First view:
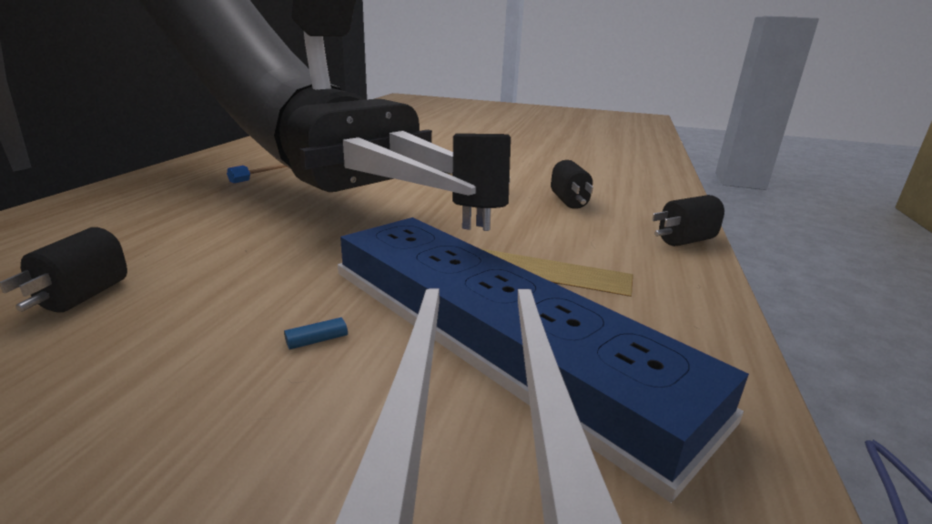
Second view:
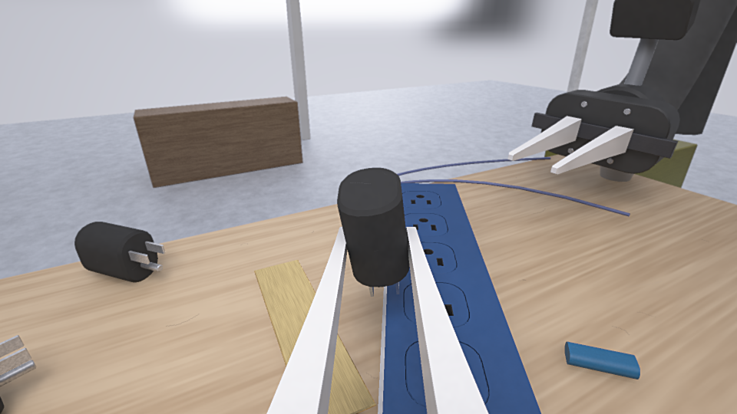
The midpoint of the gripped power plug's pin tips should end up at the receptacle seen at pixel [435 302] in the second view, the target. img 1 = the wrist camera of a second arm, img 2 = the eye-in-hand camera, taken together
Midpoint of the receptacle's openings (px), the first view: (448, 258)
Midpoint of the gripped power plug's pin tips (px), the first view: (479, 229)
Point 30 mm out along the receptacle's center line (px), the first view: (449, 211)
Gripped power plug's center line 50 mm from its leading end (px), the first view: (481, 147)
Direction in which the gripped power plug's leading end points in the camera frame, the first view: [-0.02, 0.97, 0.24]
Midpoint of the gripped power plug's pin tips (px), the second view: (384, 283)
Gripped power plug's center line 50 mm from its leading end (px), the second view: (371, 202)
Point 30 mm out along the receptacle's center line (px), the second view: (439, 253)
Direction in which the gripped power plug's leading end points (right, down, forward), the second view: [0.14, 0.81, 0.56]
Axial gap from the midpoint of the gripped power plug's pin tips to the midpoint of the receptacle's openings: 12 mm
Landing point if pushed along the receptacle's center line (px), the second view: (384, 302)
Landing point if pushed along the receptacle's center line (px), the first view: (478, 247)
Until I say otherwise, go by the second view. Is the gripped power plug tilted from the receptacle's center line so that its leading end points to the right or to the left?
Right
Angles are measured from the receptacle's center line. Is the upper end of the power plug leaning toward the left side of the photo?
Yes
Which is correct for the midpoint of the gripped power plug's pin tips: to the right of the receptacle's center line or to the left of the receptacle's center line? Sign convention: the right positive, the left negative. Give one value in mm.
-26
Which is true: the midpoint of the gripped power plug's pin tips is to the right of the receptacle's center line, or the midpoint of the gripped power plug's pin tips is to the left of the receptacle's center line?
Left
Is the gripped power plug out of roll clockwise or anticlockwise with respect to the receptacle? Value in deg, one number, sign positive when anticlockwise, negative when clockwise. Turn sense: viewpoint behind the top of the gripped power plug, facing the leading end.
3
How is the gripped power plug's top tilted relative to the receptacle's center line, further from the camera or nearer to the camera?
Nearer
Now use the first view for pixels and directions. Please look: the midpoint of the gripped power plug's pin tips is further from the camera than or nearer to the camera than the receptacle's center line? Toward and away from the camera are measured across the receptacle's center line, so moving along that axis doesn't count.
Further
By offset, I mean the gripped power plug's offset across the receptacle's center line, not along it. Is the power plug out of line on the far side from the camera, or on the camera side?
On the far side from the camera, 19 mm.
